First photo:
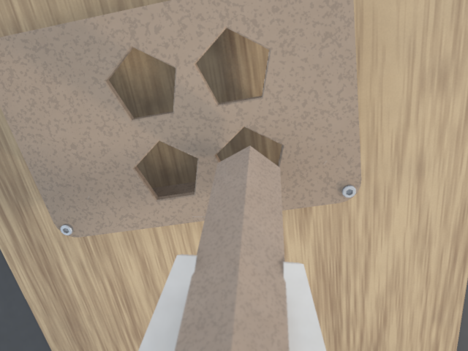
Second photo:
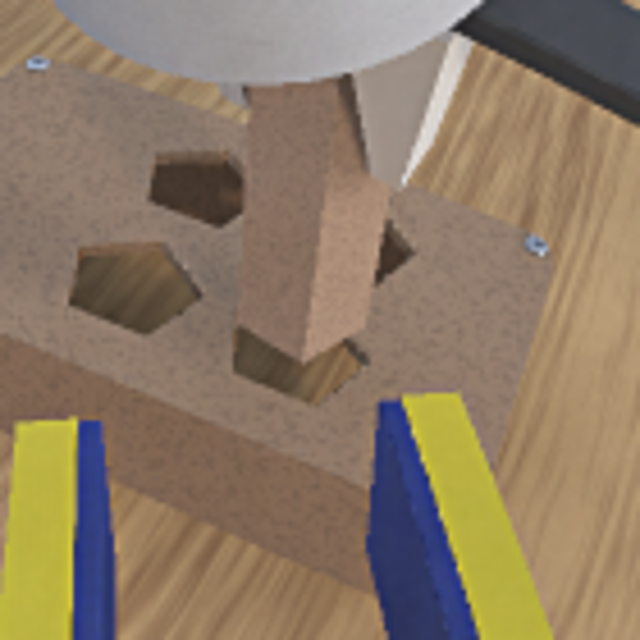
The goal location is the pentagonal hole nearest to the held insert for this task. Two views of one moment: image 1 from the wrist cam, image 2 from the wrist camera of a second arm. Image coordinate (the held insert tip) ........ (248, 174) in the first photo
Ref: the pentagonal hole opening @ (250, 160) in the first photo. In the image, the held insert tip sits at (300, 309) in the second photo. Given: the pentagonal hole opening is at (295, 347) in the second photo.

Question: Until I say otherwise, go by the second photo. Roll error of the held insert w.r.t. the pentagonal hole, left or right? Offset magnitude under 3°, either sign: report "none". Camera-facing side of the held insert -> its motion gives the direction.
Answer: Left
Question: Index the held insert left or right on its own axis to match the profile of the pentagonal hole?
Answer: Right
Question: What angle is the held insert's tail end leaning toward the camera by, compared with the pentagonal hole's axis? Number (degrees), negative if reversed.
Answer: +8
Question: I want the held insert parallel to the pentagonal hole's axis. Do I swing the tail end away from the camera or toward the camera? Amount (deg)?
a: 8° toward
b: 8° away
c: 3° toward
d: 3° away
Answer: b
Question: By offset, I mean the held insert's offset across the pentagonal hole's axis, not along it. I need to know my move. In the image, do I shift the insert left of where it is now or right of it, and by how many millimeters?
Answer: Right of it, 1.0 mm
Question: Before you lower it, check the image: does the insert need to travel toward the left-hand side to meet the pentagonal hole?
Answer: No
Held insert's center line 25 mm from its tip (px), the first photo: (244, 215)
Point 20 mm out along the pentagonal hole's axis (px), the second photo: (315, 274)
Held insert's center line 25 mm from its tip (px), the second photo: (311, 219)
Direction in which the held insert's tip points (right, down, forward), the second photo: [0.09, 0.56, 0.82]
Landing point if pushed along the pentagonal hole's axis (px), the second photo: (290, 348)
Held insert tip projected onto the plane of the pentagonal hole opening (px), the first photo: (248, 163)
